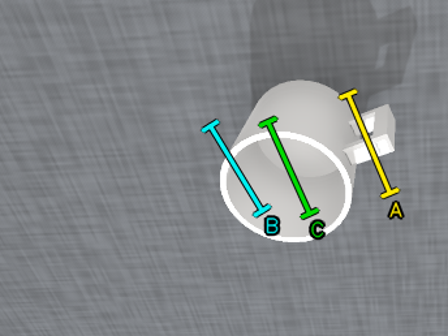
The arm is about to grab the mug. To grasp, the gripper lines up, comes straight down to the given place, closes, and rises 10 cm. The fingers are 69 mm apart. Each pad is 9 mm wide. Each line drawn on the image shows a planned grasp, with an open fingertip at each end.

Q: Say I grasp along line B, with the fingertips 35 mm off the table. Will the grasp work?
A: No.
